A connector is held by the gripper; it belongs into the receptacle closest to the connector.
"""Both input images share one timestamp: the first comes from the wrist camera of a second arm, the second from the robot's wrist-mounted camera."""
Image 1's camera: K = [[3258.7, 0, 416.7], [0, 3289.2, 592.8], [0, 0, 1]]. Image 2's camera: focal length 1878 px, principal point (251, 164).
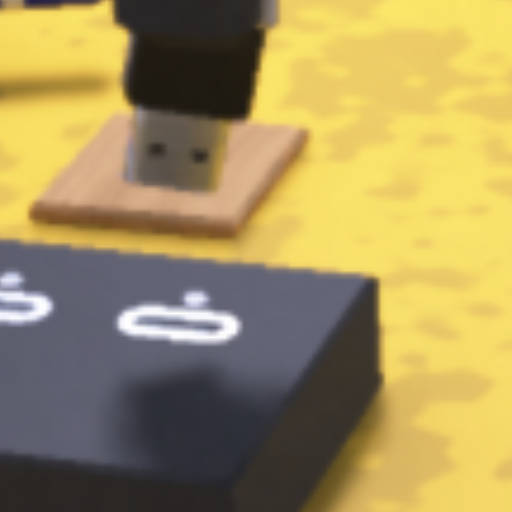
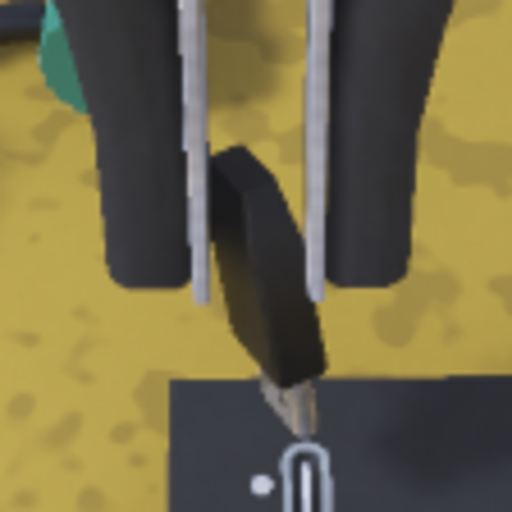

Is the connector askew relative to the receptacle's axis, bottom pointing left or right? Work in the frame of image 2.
Right
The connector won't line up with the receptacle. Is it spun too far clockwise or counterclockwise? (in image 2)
It's spun 26° too far counterclockwise.
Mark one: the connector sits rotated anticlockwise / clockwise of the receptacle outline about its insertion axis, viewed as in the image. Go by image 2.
anticlockwise
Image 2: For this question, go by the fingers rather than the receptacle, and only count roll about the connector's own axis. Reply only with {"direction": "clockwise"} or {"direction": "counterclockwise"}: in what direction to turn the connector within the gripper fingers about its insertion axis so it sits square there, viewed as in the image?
{"direction": "clockwise"}
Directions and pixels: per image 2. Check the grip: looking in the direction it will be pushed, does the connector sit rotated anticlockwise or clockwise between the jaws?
It sits rotated anticlockwise between the jaws.
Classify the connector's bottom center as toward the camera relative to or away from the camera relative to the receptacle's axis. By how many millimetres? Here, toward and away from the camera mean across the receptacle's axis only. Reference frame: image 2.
0 mm
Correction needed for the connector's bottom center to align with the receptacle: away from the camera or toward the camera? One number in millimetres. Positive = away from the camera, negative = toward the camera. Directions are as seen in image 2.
0
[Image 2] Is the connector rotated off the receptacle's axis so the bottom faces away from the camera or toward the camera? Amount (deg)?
Toward, 12°
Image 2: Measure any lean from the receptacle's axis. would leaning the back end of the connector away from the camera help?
no
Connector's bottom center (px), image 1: (169, 185)
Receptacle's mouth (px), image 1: (178, 324)
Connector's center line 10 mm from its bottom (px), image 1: (190, 71)
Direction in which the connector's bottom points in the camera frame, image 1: [-0.21, 0.88, 0.42]
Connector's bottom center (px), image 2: (292, 412)
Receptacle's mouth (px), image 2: (306, 486)
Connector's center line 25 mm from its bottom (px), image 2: (245, 187)
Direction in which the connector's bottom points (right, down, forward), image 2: [0.17, 0.82, 0.54]
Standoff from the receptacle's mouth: 12 mm
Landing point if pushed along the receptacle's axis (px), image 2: (291, 490)
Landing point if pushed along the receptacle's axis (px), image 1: (180, 316)
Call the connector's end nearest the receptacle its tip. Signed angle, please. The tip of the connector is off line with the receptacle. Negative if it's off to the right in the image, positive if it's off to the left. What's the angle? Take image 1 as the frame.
14°
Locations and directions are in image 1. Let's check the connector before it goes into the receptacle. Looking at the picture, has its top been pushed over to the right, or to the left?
Right
